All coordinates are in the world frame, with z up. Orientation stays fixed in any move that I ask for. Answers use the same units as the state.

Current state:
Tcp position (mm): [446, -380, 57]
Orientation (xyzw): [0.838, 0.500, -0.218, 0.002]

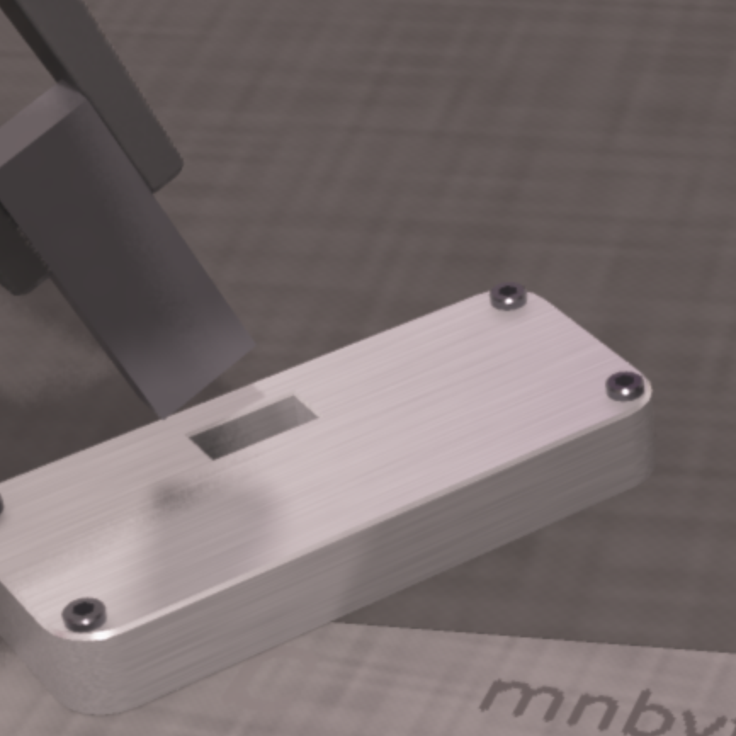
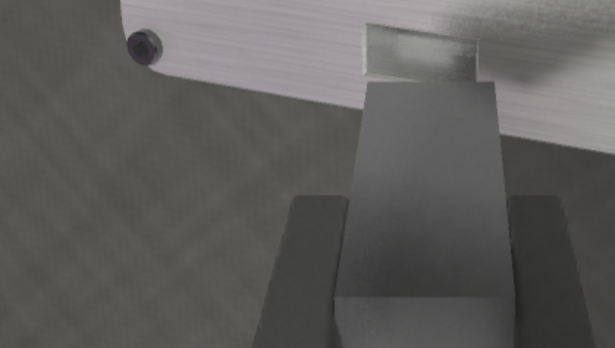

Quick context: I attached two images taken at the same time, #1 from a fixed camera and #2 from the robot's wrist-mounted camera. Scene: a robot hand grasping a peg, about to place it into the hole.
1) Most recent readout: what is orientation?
[0.838, 0.500, -0.218, 0.002]
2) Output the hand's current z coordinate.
57 mm
